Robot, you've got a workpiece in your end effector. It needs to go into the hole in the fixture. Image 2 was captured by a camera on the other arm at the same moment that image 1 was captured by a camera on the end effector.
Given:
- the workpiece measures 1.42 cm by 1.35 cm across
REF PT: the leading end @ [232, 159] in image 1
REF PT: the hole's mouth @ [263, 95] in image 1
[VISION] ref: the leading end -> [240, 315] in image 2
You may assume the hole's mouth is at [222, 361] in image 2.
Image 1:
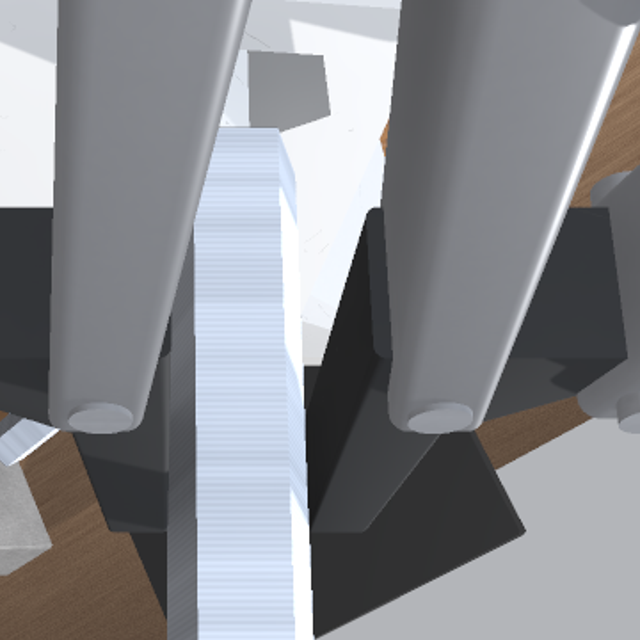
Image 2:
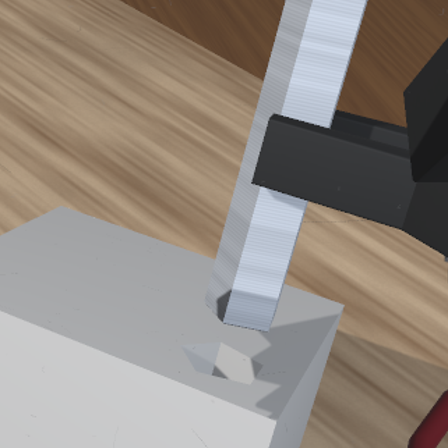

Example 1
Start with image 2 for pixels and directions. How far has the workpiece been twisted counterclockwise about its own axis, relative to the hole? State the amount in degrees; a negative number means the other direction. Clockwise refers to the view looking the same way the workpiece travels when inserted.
6

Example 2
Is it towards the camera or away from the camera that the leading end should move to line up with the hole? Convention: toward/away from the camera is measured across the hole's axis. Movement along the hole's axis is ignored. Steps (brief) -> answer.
Image 2: leading end at [240, 315], hole at [222, 361]
Image 1: leading end at [232, 159], hole at [263, 95]
Let g be the gap along the axis, d the offset away from image 2's camera, and s the offset to the right in image 2
s ≈ 1.0 mm
In image 2 it looks 9.5 mm out along the axis: 0.91 g + 0.42 d = 9.5
In image 1 it looks -3.6 mm across the axis (right is positive): -1.0 d + 0.03 s = -3.6
Solving: g = 8.8 mm, d = 3.6 mm
=> towards

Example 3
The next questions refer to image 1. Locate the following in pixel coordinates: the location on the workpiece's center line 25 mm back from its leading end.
[236, 369]

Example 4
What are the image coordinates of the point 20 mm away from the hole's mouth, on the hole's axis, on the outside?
[268, 254]

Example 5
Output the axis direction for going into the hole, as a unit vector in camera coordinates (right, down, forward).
[0.00, -0.95, 0.30]

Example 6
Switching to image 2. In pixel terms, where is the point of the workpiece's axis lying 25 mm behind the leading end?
[274, 195]

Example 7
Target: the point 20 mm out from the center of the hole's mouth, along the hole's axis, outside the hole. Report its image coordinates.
[248, 267]

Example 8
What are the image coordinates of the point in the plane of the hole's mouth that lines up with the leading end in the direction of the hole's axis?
[229, 355]

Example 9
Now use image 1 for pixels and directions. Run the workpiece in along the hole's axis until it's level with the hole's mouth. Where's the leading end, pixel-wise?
[230, 90]
